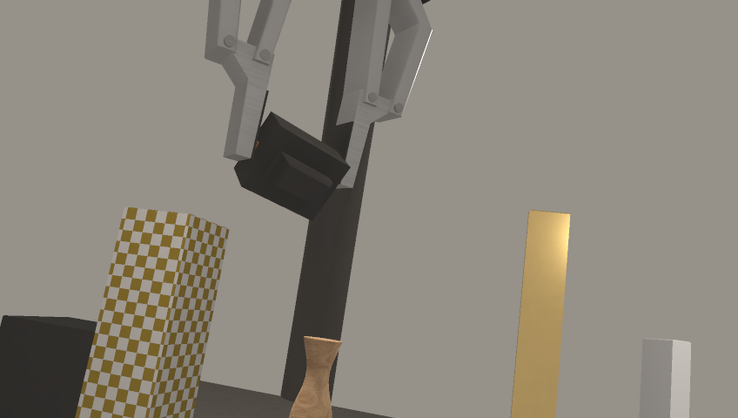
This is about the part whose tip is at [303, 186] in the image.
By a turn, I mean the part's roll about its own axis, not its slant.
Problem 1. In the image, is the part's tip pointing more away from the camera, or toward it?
toward
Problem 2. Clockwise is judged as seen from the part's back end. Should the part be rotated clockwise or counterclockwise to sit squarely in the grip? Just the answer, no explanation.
clockwise
